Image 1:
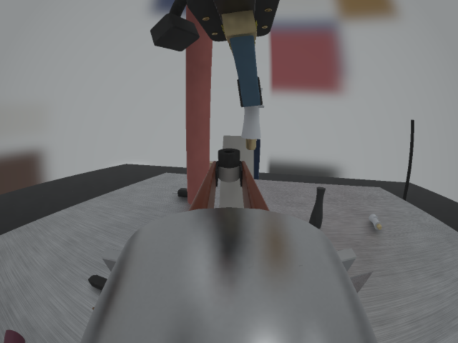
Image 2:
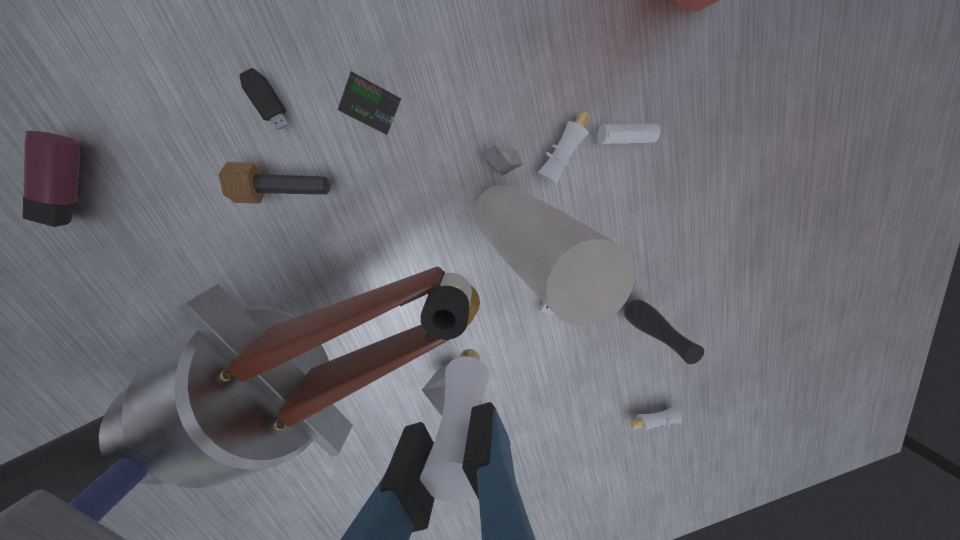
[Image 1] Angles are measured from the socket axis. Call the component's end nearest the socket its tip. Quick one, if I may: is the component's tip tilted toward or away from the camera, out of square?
Away

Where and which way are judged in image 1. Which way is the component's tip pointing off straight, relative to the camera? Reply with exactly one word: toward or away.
away

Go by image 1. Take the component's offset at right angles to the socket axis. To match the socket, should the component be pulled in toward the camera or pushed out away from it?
Pulled in

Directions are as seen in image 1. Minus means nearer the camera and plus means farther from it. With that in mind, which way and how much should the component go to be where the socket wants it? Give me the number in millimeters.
-2 mm

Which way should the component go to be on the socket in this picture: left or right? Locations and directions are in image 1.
left

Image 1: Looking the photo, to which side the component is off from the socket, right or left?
Right
